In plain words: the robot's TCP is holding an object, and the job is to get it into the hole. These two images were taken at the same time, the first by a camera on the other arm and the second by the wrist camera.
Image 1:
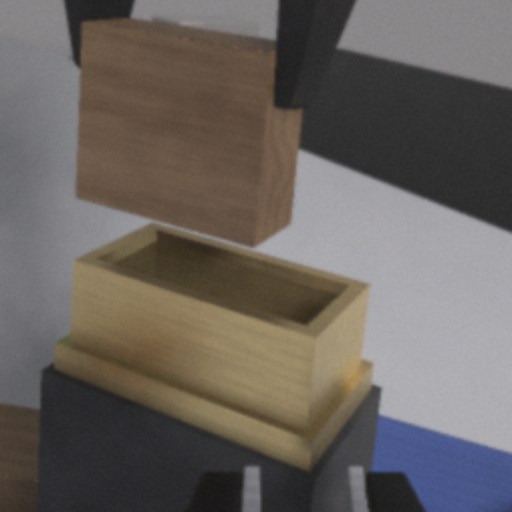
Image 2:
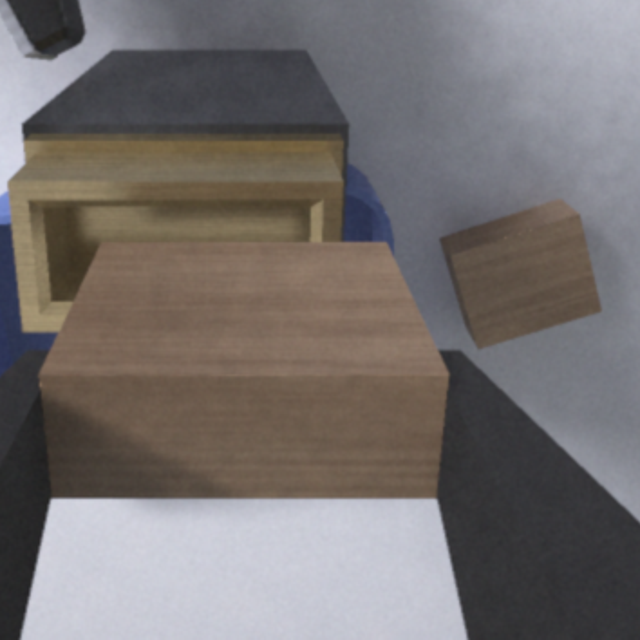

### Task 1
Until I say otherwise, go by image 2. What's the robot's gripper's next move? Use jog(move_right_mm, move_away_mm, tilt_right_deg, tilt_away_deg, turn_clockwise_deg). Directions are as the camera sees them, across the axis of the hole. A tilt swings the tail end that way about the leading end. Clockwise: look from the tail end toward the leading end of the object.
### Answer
jog(-10.4, 0.4, 0, 0, 0)
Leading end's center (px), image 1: x=181, y=211
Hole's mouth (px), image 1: x=222, y=271
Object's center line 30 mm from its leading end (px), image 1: x=192, y=58
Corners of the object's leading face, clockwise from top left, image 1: x=75, y=198, x=122, y=180, x=291, y=224, x=254, y=248
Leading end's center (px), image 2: x=244, y=289
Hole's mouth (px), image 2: x=177, y=259
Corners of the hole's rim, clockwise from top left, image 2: x=39, y=210, x=312, y=210, x=309, y=306, x=48, y=306
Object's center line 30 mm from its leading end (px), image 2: x=244, y=411
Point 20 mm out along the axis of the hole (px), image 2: x=164, y=320
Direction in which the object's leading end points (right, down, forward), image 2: [0.00, -0.33, 0.94]
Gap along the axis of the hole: 9.5 mm
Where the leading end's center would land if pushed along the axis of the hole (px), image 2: x=244, y=263
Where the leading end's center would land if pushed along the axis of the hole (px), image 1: x=178, y=256

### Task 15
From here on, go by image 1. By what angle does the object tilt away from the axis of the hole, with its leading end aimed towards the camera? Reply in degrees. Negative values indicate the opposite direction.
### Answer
0.0

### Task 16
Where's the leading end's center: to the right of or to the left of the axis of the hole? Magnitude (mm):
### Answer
Left, 8.5 mm

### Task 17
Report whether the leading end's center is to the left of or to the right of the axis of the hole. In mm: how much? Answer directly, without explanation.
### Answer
Left, 8.5 mm
